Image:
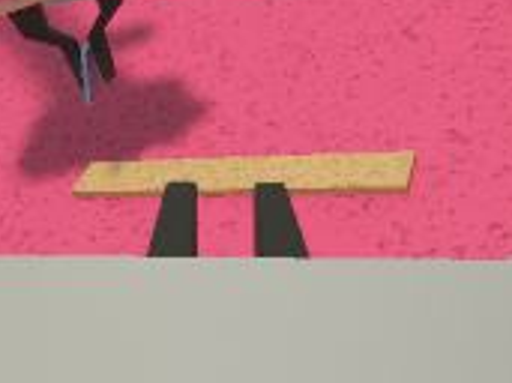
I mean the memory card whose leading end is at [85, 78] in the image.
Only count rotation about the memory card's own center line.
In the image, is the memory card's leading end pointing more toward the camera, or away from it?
toward
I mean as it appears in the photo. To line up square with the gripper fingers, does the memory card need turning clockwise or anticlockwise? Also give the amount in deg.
16° anticlockwise
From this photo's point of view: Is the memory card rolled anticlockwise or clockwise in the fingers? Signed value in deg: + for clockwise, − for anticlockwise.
16
